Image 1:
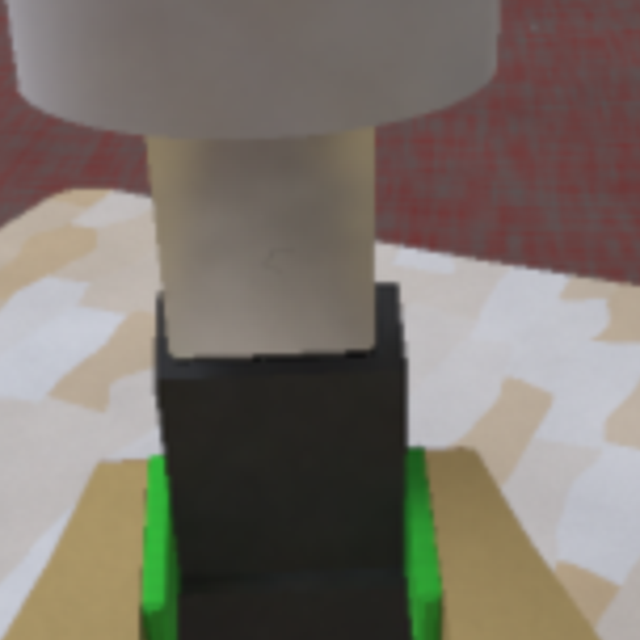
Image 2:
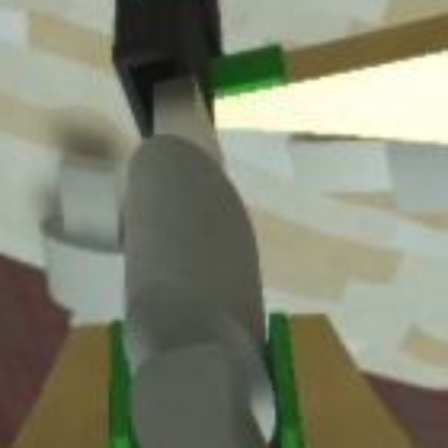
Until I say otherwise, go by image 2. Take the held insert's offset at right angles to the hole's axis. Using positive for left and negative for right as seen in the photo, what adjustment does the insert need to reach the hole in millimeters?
+2.9 mm

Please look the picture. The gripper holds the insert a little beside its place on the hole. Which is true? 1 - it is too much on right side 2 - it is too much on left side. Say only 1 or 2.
1

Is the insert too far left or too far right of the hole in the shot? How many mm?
Right, 2.9 mm

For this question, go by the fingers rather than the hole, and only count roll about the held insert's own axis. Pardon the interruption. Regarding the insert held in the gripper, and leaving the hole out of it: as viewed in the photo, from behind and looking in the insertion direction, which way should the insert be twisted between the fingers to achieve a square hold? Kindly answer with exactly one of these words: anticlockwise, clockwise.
clockwise

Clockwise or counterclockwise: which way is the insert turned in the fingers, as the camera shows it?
counterclockwise

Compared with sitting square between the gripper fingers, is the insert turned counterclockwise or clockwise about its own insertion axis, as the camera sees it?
Counterclockwise
